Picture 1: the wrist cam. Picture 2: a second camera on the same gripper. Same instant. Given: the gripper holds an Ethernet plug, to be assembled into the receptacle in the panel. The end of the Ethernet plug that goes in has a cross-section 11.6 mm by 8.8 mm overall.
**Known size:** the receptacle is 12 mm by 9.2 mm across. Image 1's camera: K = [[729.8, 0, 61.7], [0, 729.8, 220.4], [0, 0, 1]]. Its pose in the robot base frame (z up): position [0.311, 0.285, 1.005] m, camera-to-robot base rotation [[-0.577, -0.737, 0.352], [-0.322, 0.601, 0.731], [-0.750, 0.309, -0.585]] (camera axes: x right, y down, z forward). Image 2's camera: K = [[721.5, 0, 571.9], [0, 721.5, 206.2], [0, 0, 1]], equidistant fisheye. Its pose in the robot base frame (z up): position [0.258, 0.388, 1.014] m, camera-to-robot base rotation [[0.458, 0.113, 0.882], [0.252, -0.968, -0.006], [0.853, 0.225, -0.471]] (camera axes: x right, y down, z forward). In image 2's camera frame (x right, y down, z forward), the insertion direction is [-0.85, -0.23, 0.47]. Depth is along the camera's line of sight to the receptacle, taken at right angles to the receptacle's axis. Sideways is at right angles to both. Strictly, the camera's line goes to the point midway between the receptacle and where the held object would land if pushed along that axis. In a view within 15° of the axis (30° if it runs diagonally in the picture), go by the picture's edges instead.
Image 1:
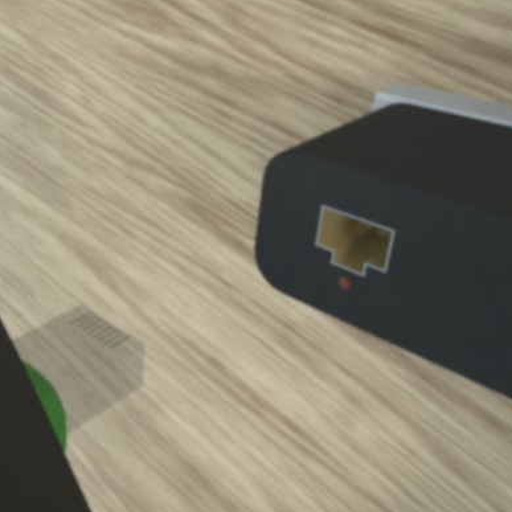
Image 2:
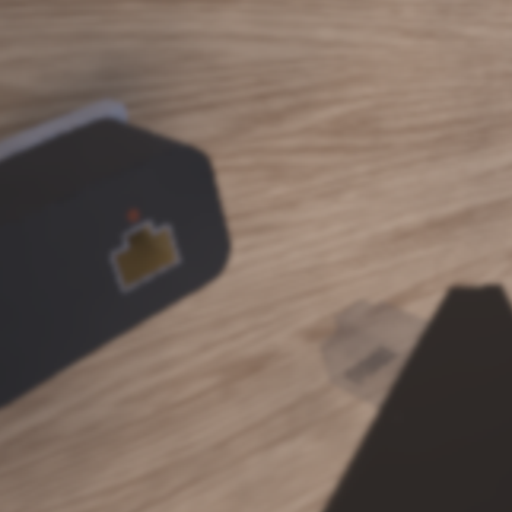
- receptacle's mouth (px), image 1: [353, 238]
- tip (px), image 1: [111, 343]
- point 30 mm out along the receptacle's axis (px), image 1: [243, 306]
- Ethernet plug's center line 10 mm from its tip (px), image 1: [53, 376]
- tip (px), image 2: [354, 340]
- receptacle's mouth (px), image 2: [145, 257]
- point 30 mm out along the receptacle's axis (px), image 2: [236, 314]
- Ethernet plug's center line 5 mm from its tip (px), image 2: [380, 353]
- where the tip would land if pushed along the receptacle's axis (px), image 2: [173, 244]
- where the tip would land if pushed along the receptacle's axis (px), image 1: [319, 224]
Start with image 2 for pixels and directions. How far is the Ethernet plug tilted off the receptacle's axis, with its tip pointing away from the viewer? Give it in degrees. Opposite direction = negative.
0
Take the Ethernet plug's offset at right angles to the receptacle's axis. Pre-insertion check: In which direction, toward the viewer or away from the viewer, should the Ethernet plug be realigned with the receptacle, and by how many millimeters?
Toward the viewer, 3.9 mm
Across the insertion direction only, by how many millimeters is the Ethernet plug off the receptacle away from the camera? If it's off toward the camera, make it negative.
+3.9 mm
